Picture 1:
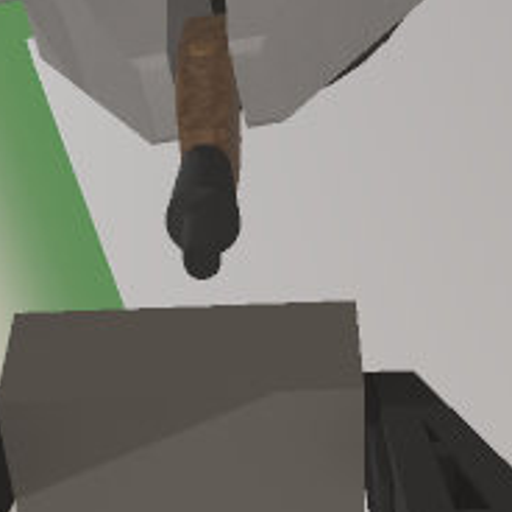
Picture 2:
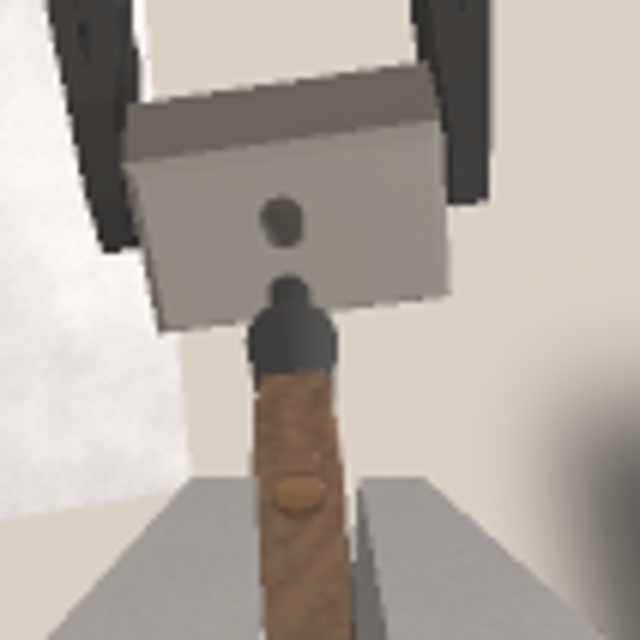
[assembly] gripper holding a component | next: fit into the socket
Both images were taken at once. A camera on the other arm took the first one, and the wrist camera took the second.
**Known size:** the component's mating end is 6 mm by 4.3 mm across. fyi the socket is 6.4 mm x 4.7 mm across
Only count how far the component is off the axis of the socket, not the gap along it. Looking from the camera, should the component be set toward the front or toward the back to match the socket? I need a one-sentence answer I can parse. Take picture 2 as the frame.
It should be set toward the back.
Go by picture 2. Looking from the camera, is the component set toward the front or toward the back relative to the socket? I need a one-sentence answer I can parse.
It is set toward the front.
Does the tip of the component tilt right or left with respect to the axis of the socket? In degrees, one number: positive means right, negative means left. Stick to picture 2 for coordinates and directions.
0
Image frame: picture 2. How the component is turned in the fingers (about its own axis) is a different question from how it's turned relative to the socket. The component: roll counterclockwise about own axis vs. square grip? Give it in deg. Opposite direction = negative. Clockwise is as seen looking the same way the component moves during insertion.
7
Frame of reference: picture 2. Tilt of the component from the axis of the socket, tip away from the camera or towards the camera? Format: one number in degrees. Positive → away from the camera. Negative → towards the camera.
0
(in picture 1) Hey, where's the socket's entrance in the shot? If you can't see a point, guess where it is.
(202, 371)
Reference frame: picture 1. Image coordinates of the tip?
(200, 261)
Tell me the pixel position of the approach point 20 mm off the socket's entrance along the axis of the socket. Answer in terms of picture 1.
(206, 268)
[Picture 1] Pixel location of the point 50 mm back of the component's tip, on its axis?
(211, 67)
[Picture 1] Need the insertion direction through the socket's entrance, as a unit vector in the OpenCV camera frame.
[0.03, 0.63, -0.77]
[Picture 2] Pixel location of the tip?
(289, 295)
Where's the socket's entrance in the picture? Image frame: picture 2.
(281, 224)
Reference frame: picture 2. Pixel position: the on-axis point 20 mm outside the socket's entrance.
(288, 323)
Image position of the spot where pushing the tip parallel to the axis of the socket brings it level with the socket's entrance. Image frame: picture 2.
(283, 207)
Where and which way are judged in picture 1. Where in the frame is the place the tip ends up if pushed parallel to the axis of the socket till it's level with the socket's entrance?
(196, 355)
